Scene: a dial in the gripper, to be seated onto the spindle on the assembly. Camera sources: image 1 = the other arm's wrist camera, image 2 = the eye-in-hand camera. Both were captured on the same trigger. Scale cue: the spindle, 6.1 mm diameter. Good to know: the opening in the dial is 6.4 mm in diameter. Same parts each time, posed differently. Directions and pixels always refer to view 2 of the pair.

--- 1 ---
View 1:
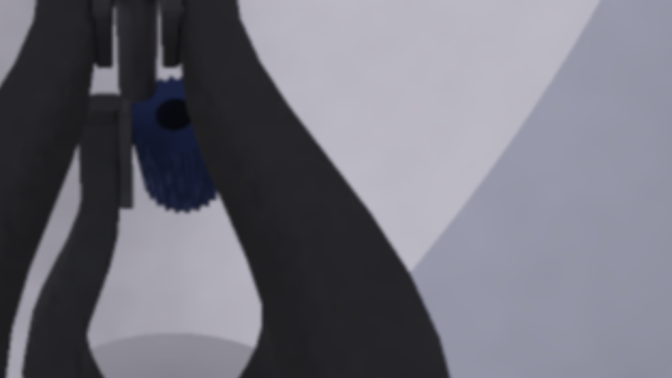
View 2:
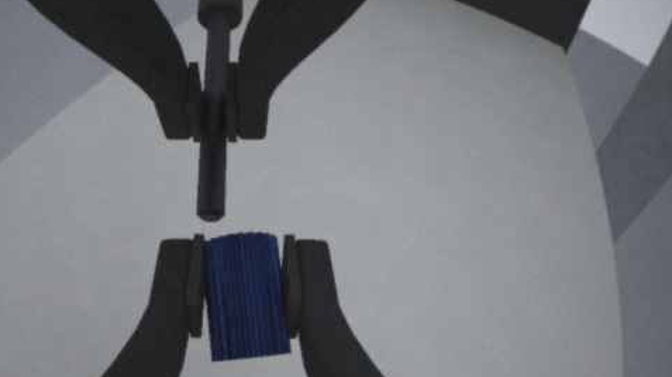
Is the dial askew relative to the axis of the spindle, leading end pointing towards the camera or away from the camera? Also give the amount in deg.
4° towards

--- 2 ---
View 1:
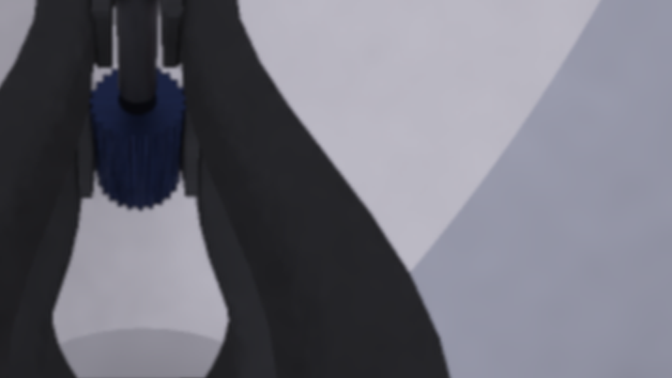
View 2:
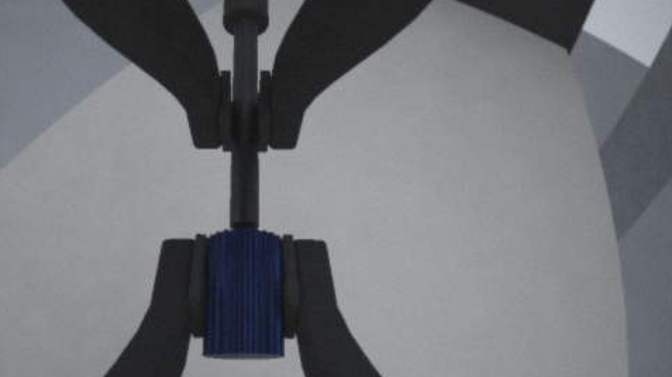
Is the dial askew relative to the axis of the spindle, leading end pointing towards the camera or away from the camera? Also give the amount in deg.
0°

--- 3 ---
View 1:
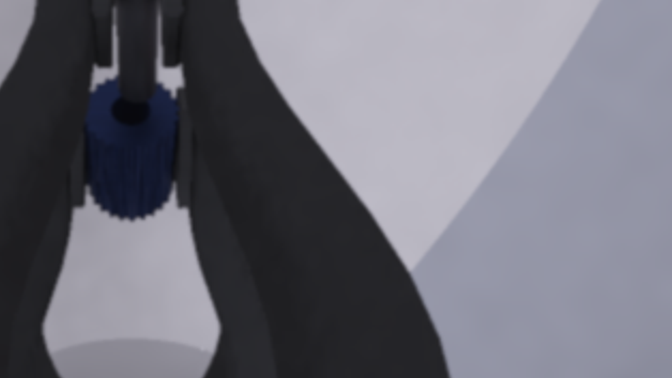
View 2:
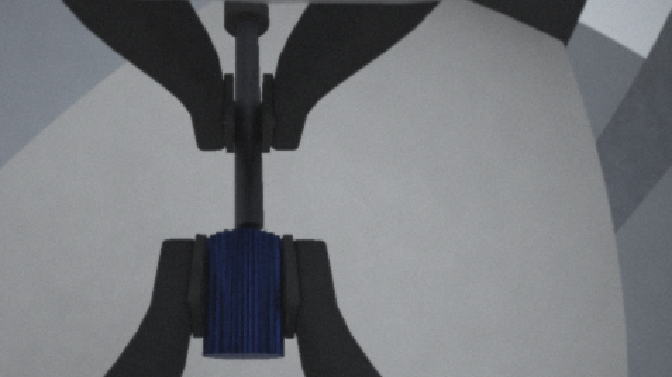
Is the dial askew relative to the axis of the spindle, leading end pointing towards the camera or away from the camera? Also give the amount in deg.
1° away

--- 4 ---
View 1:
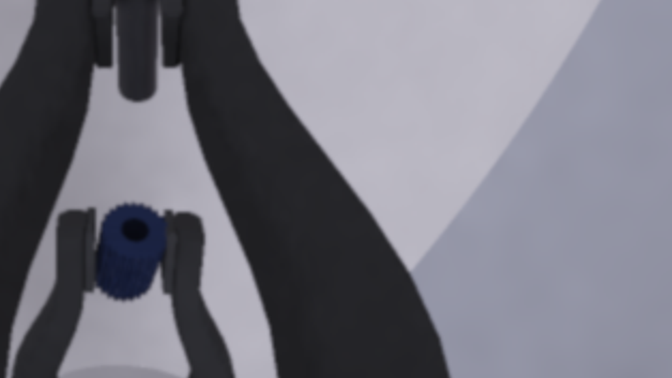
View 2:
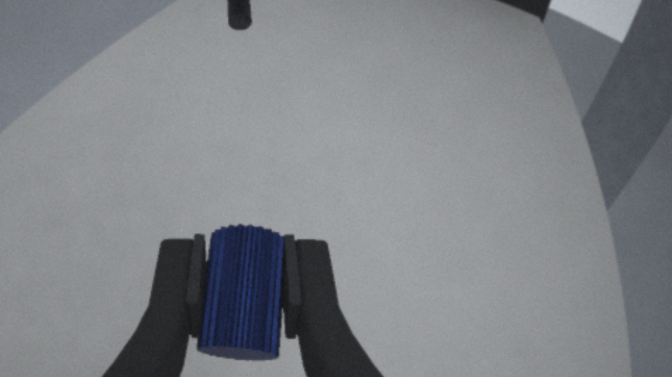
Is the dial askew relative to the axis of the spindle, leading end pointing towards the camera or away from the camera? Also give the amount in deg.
4° away

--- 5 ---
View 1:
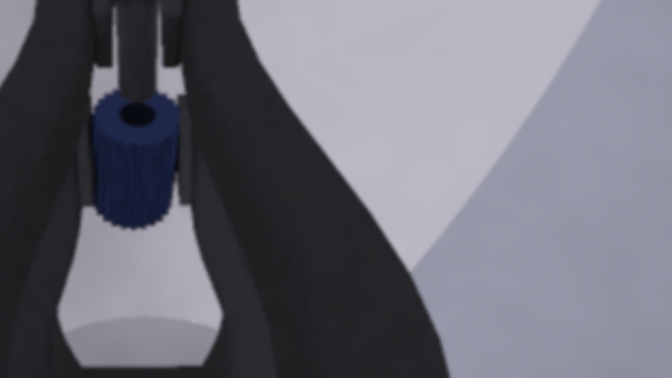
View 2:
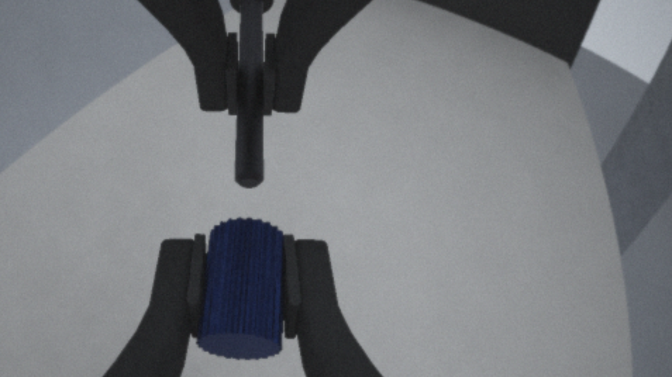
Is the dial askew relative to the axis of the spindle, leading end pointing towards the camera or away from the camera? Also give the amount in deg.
10° away

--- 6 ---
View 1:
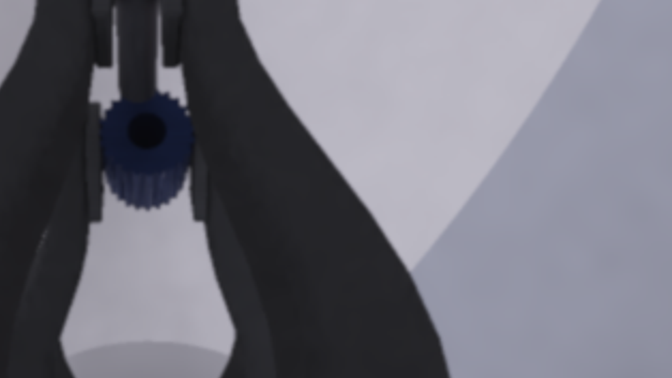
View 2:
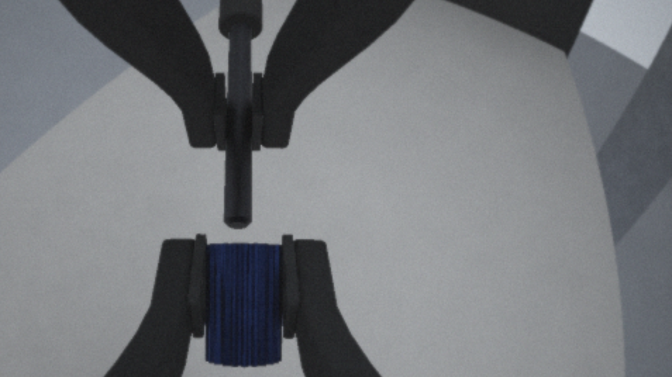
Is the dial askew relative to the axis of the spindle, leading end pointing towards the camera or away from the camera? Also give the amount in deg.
15° towards
